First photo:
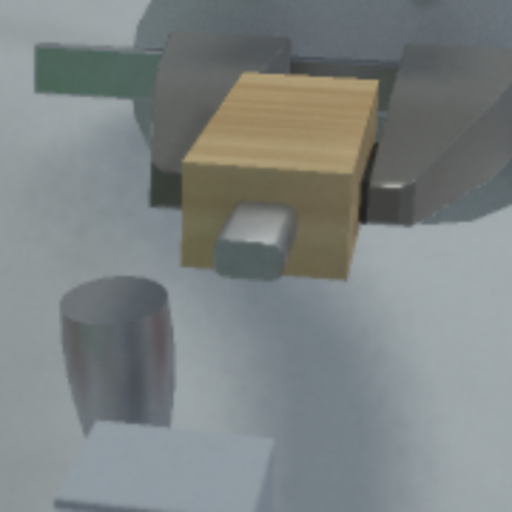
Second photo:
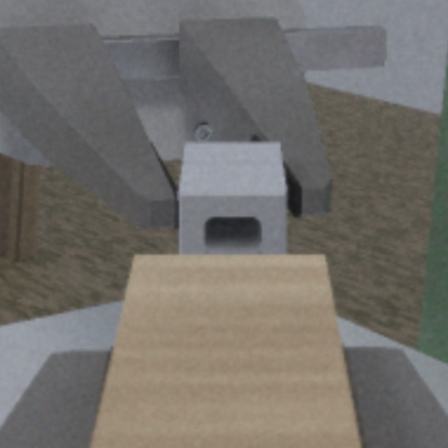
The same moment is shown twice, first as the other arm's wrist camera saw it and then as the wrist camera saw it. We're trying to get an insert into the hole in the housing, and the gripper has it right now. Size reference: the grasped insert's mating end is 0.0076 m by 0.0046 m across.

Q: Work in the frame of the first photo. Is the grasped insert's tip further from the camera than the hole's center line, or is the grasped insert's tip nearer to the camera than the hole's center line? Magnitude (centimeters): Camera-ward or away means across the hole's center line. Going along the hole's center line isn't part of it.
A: nearer, 0.85 cm
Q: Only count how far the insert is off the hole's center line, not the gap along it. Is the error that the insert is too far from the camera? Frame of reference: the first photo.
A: No
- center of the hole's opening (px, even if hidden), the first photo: (184,491)
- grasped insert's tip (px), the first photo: (247,260)
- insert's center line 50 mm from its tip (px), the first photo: (302,134)
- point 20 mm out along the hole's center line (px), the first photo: (222,391)
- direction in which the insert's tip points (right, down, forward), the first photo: [-0.20, 0.29, -0.93]
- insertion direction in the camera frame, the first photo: [-0.20, 0.30, -0.93]
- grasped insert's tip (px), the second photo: (230,266)
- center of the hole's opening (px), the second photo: (232,234)
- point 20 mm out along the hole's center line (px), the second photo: (232,290)
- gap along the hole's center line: 3.38 cm
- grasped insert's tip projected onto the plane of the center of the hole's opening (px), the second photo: (230,175)
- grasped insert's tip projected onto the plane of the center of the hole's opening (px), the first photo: (188,400)
